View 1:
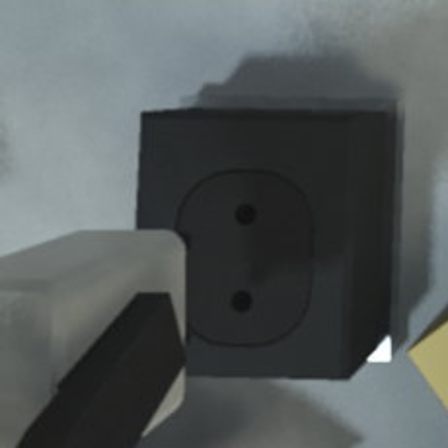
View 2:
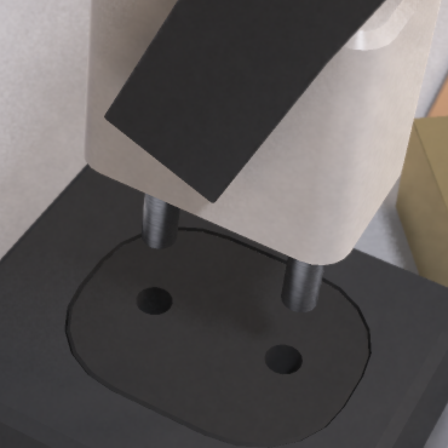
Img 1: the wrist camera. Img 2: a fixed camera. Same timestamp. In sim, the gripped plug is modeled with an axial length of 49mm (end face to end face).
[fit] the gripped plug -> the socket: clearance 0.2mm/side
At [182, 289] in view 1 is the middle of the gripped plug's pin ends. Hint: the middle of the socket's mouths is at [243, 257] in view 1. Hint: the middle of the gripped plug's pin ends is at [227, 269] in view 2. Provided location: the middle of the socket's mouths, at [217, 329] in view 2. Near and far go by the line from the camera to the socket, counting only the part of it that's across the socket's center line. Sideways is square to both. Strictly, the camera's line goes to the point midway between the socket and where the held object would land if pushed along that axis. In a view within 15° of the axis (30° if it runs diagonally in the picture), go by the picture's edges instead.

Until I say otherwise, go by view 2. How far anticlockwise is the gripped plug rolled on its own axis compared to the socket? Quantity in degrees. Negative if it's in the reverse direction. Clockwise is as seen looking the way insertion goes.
1
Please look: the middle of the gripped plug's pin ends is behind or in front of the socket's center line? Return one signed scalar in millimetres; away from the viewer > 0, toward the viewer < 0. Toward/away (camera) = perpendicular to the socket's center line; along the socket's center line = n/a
-4.6
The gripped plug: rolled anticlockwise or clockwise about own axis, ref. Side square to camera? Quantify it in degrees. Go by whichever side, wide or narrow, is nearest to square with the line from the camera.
Clockwise, 21 degrees
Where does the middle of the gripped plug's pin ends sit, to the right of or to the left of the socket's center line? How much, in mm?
Right, 0.6 mm
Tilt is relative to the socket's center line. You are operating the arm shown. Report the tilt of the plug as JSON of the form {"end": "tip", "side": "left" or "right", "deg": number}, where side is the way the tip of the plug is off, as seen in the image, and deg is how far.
{"end": "tip", "side": "left", "deg": 2}
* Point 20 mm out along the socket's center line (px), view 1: [191, 282]
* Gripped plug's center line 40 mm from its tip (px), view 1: [29, 373]
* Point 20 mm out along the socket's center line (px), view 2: [226, 220]
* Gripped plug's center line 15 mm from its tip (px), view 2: [240, 179]
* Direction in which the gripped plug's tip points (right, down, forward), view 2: [-0.08, 0.76, 0.65]
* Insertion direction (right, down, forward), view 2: [-0.04, 0.76, 0.65]
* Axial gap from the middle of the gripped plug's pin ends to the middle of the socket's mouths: 16.4 mm
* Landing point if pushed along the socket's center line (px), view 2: [220, 357]
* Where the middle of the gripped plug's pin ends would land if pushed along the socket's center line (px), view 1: [225, 268]
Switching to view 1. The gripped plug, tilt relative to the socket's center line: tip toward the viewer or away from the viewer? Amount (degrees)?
0 degrees
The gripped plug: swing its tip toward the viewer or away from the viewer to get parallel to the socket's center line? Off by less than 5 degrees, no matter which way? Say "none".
none
